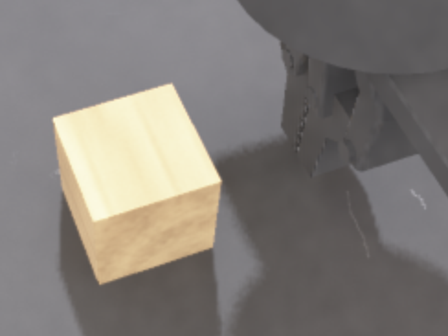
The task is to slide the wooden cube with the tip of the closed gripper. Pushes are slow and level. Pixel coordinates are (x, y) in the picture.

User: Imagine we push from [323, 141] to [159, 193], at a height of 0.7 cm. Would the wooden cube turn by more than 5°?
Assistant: No

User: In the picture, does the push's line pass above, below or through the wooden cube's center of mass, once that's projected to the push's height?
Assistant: Through it

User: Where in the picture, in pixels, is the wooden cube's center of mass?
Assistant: [135, 184]
